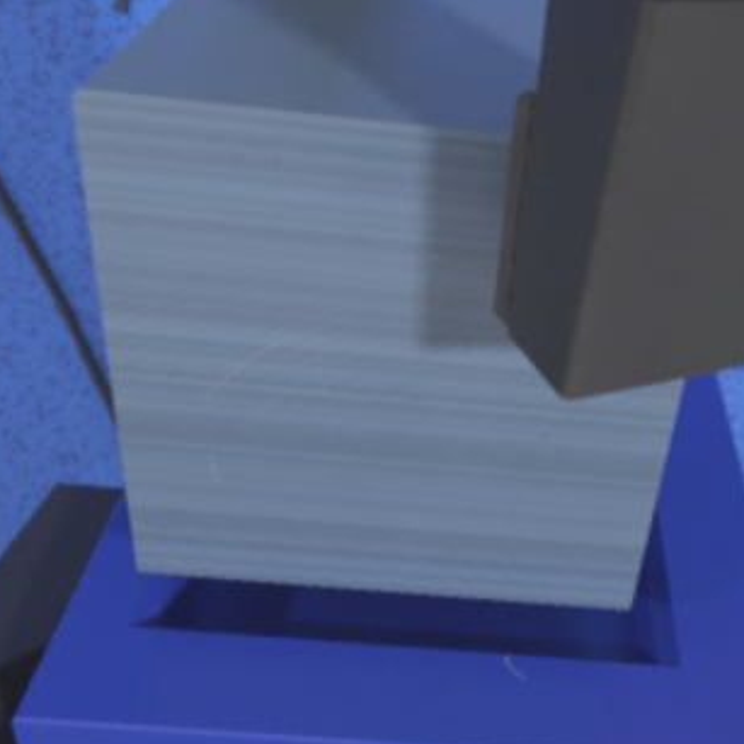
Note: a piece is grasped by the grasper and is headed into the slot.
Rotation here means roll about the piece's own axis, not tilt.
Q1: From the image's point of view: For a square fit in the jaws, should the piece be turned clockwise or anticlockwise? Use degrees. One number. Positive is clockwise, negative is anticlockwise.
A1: -26
